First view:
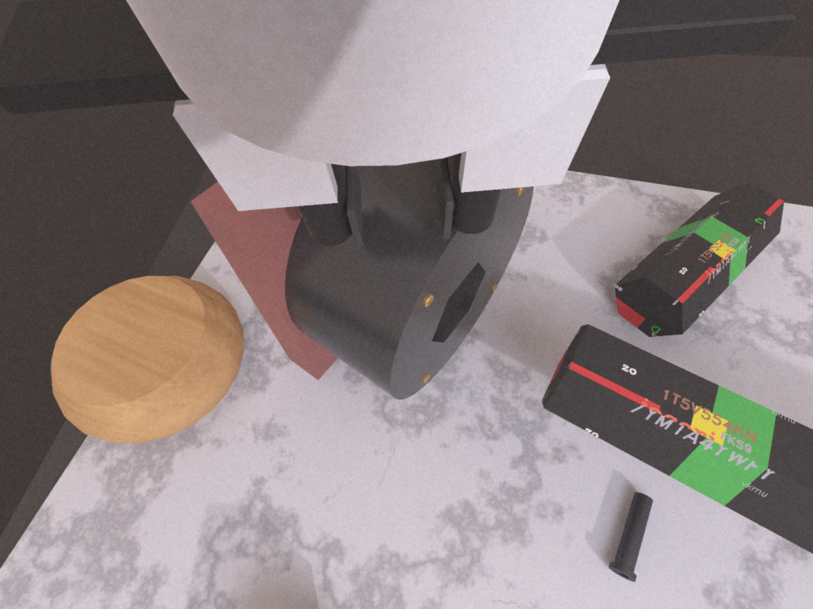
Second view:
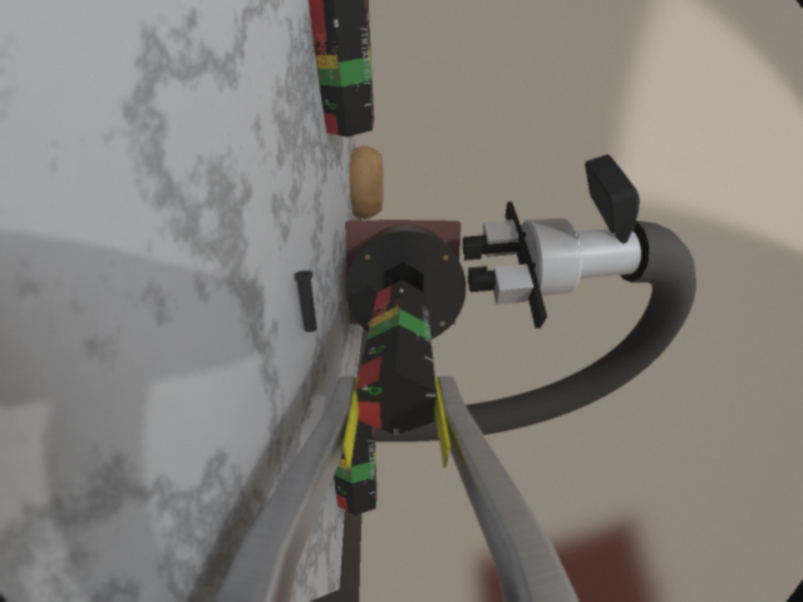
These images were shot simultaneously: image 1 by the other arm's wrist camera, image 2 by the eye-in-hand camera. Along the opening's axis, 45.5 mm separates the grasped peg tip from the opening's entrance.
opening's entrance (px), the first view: (460, 304)
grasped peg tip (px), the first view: (563, 364)
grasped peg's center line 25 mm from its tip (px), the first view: (630, 398)
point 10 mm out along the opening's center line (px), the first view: (481, 317)
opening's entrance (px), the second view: (402, 285)
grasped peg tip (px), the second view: (401, 305)
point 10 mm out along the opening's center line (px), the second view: (402, 289)
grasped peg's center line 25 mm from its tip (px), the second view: (400, 323)
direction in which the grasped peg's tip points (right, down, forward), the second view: [0.04, -0.41, 0.91]
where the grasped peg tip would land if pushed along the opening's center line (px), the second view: (401, 286)
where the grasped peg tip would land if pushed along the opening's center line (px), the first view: (460, 305)
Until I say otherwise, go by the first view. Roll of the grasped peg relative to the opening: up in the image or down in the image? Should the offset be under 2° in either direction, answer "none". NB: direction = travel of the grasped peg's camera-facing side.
none
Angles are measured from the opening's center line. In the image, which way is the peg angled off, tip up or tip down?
Tip down
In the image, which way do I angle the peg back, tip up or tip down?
Tip up
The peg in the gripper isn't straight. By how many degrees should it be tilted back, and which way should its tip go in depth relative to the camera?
4°, tip away from the camera
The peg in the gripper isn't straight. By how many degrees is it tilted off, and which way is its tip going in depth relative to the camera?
4°, tip toward the camera
